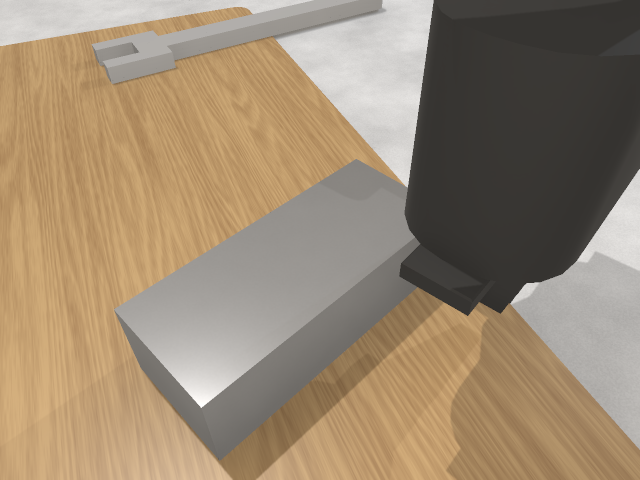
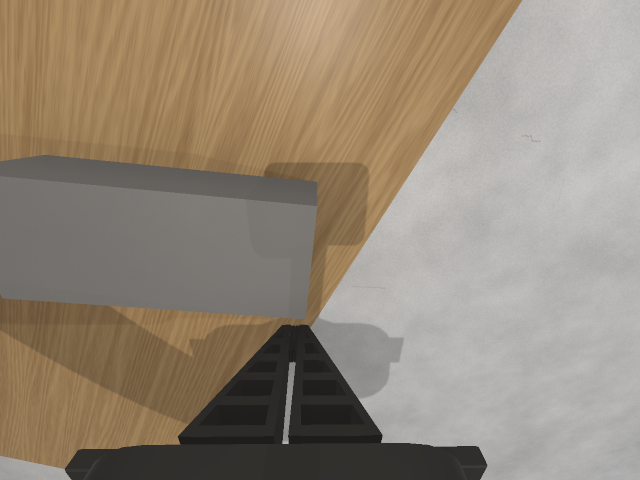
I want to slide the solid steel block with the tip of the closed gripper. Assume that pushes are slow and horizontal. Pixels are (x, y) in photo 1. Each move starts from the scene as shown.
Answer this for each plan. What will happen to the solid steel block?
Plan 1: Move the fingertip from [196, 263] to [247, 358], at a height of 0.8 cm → It slides, and turns counterclockwise by about 35° (seen from above).
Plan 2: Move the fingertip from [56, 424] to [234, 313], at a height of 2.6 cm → It slides along with almost no turn.
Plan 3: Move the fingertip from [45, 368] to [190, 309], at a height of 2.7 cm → It slides along with almost no turn.
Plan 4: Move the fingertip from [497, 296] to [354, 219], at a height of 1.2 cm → It slides, and turns counterclockwise by about 35° (seen from above).
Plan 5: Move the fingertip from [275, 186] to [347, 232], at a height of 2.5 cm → It slides, and turns clockwise by about 25° (seen from above).
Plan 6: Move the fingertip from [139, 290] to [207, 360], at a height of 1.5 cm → It slides, and turns counterclockwise by about 25° (seen from above).
